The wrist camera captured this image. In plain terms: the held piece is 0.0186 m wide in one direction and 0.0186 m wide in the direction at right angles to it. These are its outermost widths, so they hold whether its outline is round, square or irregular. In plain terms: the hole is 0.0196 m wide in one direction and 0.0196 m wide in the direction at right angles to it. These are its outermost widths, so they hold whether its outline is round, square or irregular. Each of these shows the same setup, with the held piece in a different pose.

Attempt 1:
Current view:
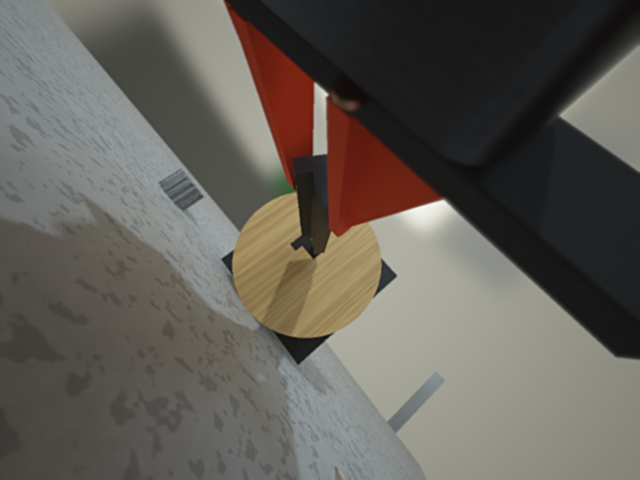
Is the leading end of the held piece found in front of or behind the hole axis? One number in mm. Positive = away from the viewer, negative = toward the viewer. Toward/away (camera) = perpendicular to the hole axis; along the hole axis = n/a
-0.7
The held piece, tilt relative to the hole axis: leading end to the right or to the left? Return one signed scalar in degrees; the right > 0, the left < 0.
-2
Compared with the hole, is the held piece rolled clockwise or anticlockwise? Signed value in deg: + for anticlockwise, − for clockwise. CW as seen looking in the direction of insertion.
-30
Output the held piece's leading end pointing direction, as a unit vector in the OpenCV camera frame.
[-0.05, 0.24, 0.97]

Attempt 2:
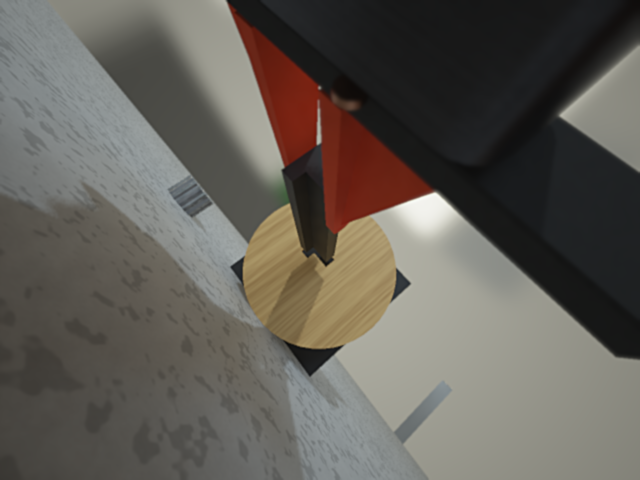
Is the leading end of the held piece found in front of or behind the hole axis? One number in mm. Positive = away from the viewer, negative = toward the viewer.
-0.2
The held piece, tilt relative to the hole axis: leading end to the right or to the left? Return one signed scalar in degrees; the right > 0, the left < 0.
0
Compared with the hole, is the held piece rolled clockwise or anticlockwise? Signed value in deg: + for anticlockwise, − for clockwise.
0
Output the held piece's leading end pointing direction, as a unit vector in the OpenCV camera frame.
[0.00, 0.33, 0.95]

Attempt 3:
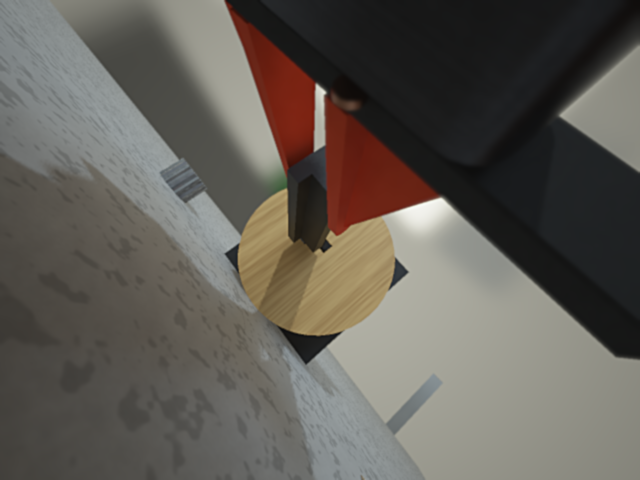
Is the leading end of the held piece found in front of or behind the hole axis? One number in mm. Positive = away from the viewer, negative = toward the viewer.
-1.9
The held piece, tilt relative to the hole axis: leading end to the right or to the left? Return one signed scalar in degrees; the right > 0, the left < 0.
-5
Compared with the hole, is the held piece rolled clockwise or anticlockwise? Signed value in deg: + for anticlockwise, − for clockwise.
0
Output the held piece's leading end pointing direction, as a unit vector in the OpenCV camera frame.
[-0.12, 0.25, 0.96]
